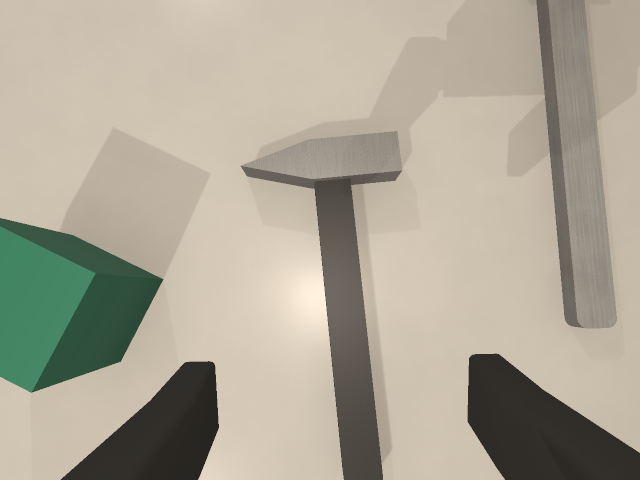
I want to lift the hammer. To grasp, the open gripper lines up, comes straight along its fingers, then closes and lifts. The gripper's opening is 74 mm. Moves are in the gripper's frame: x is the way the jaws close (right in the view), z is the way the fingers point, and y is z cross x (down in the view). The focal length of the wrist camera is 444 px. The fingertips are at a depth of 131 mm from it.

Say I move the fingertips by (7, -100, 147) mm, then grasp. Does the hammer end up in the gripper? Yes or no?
No
